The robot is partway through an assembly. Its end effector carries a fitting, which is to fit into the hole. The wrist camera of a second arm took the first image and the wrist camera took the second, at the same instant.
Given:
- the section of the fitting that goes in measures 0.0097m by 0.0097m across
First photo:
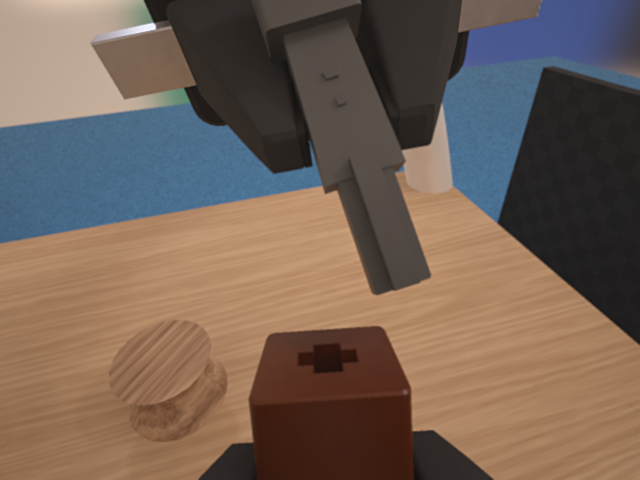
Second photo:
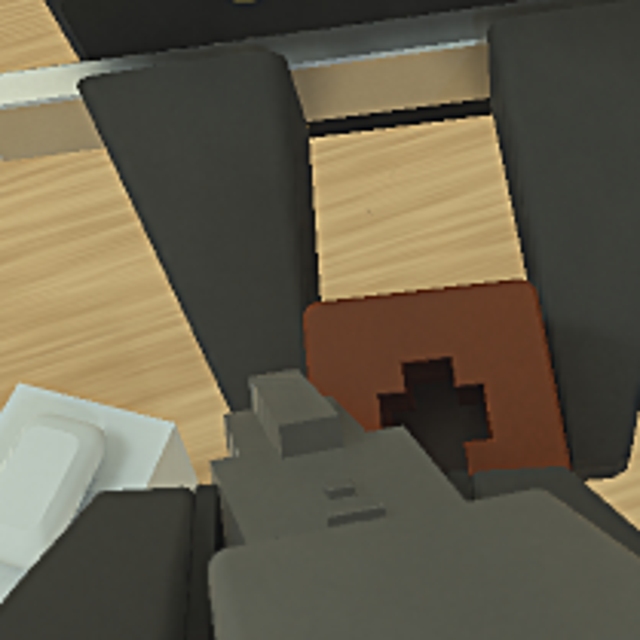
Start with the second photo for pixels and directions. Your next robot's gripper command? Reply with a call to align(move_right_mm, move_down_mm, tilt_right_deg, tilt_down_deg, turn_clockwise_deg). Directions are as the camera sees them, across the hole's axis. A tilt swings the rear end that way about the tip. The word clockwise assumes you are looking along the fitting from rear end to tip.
align(13.2, -1.8, -15, -14, 3)
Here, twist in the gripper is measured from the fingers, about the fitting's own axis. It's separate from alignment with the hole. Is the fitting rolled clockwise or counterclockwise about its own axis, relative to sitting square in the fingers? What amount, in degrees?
5 degrees counterclockwise
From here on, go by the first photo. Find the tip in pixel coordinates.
[401, 286]
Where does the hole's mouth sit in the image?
[327, 356]
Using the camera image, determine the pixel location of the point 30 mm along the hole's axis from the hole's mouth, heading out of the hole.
[315, 181]
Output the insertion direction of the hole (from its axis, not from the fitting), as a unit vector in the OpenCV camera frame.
[0.07, 0.98, 0.17]
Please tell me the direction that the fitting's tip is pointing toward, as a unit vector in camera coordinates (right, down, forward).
[0.31, 0.95, -0.10]
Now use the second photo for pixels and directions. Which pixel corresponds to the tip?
[280, 430]
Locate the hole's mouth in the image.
[434, 416]
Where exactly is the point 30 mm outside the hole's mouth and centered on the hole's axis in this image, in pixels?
[419, 380]
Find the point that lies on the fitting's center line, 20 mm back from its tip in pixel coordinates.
[313, 485]
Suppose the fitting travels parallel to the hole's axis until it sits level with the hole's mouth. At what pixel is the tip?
[298, 439]
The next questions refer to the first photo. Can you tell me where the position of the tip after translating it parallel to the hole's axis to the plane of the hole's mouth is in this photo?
[403, 349]
